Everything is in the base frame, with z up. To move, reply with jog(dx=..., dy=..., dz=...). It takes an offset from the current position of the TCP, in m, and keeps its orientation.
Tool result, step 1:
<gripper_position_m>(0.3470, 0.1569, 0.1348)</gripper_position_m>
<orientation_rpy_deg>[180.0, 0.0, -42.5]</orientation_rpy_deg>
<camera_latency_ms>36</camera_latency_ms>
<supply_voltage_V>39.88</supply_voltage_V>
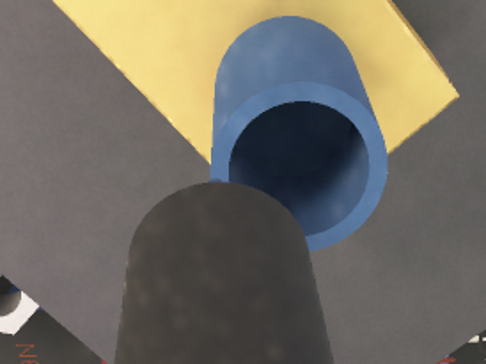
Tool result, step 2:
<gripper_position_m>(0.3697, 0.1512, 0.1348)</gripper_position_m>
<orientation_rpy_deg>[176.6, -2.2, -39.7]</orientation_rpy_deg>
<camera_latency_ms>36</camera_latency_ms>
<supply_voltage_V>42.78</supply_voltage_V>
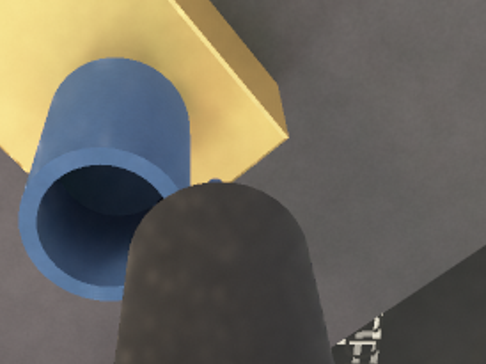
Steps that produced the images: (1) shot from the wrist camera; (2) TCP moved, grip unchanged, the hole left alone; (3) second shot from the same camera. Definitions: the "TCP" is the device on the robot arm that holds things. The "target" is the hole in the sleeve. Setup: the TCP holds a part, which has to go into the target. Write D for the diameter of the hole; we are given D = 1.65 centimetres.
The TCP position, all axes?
(0.3697, 0.1512, 0.1348)
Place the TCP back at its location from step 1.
jog(dx=-0.0227, dy=0.0057, dz=0.0000)
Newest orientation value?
[176.6, -2.2, -39.7]
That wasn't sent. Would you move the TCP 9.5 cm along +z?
jog(dx=0.0000, dy=0.0000, dz=0.0950)
